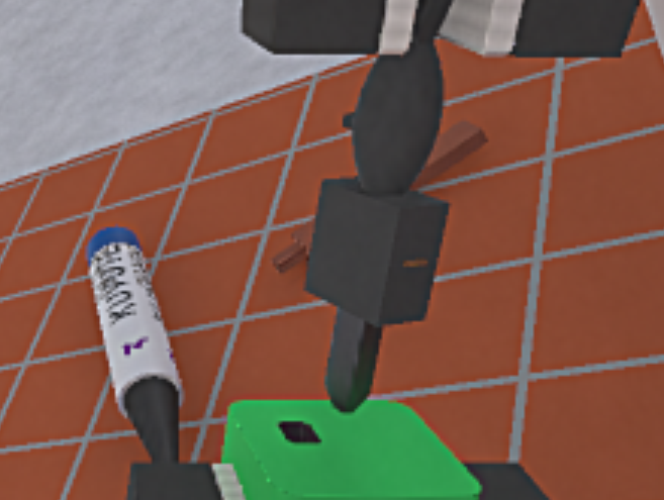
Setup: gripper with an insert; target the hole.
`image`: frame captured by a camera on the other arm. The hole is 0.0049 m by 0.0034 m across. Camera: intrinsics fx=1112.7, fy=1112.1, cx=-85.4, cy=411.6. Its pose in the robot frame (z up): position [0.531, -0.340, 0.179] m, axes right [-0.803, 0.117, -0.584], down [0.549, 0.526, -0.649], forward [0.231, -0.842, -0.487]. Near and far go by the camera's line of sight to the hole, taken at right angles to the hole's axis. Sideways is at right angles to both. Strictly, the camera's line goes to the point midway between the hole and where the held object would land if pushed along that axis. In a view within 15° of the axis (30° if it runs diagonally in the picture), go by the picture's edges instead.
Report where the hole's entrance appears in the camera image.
(298, 432)
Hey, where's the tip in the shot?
(343, 409)
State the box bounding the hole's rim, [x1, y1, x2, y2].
[276, 422, 322, 443]
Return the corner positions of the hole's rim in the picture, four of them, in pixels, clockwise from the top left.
(276, 422), (307, 422), (322, 443), (289, 443)
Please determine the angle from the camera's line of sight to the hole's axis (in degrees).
64.1 degrees
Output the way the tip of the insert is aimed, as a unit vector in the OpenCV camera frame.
[0.00, 0.90, 0.44]
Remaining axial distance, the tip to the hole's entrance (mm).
3.4 mm
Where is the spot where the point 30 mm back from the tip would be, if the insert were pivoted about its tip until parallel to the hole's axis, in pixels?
(398, 118)
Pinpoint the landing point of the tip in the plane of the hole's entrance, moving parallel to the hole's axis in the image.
(337, 438)
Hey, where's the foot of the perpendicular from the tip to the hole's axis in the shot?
(303, 403)
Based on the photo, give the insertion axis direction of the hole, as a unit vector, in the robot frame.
[0.59, 0.10, -0.80]
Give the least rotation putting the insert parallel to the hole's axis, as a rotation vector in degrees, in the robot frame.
[-1, 0, 0]
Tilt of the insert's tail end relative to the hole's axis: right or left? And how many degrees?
Left, 0.2 degrees
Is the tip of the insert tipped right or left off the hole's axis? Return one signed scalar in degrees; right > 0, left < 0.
0.2
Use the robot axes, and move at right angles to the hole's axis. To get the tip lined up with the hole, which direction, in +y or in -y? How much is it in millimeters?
-y, 1.8 mm
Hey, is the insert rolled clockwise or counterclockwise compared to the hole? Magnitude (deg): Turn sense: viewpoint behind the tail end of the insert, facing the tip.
Hard to tell from this view: probably between 15.0 degrees counterclockwise and 46.0 degrees counterclockwise. I'd look again from closer, or from another side.
